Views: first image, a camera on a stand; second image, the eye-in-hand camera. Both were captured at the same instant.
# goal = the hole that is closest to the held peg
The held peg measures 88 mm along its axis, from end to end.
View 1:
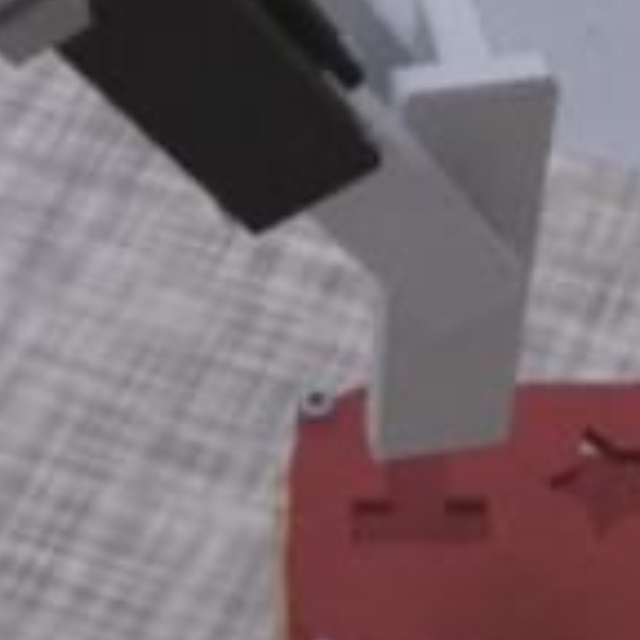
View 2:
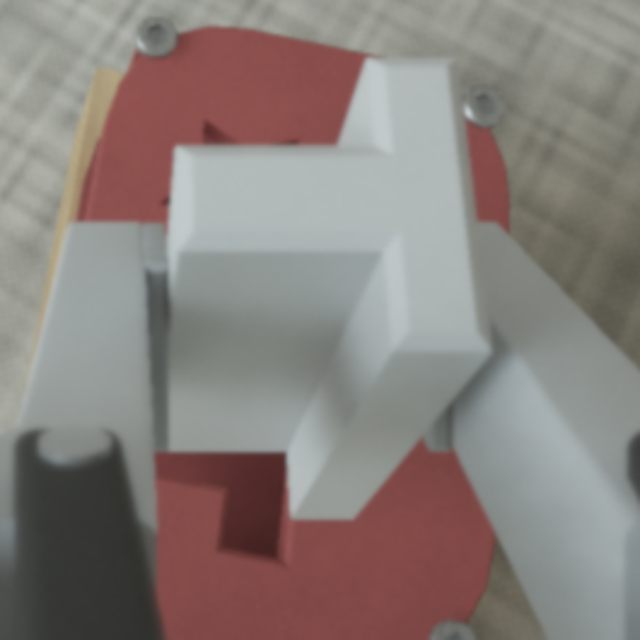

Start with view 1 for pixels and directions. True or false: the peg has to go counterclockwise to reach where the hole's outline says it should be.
False.
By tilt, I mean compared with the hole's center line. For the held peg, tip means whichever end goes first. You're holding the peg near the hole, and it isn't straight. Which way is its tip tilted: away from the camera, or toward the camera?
toward
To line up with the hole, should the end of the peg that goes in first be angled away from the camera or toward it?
away
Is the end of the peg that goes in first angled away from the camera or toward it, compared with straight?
toward
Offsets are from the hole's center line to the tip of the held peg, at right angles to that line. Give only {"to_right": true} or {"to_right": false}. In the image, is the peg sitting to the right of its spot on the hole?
{"to_right": false}
